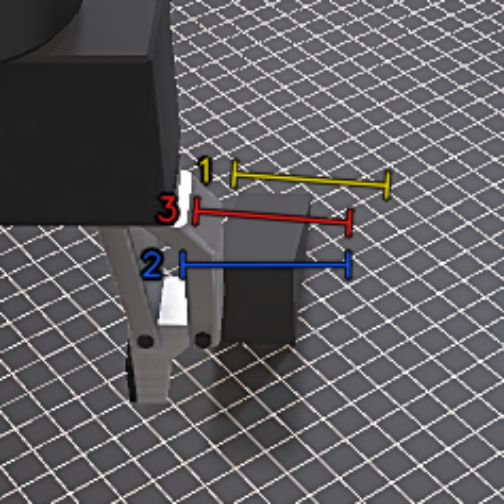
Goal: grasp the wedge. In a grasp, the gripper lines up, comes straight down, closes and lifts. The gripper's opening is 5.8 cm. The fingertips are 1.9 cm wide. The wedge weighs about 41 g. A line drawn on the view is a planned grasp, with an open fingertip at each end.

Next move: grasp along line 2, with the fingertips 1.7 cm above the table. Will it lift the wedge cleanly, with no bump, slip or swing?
Yes
